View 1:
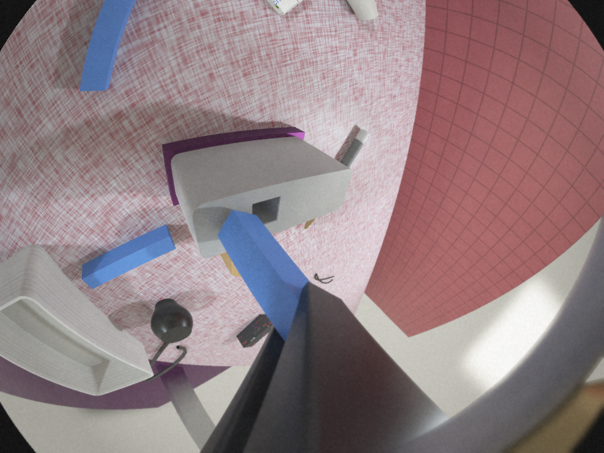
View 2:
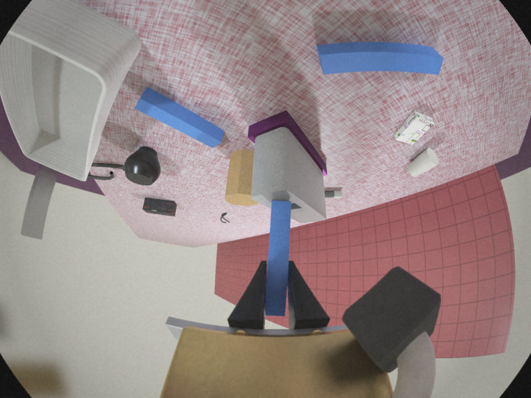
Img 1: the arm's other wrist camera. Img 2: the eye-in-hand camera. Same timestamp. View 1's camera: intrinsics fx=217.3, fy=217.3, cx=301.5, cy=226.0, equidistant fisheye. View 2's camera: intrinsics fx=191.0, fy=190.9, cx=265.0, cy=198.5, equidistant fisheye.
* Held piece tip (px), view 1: (236, 224)
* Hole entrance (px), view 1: (265, 213)
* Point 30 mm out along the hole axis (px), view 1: (304, 256)
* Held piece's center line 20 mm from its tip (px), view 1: (259, 257)
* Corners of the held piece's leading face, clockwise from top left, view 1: (232, 209), (256, 214), (241, 237), (217, 234)
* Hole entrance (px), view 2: (290, 206)
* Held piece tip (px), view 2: (281, 203)
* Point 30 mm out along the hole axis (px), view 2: (290, 243)
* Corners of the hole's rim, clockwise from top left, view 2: (278, 205), (294, 203), (301, 208), (286, 210)
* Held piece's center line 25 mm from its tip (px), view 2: (279, 236)
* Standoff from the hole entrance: 1.8 mm
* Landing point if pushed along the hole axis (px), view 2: (281, 201)
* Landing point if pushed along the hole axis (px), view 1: (235, 222)

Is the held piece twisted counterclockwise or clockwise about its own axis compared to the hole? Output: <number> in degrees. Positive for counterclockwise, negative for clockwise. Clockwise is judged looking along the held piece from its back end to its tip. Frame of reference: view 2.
-32

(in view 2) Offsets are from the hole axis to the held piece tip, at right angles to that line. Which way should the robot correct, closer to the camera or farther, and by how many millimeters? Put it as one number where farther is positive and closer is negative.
+14.0 mm

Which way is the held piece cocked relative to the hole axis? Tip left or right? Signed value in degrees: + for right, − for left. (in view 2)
2

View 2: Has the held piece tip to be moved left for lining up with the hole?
No

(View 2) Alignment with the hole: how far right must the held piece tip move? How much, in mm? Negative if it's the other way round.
7.1
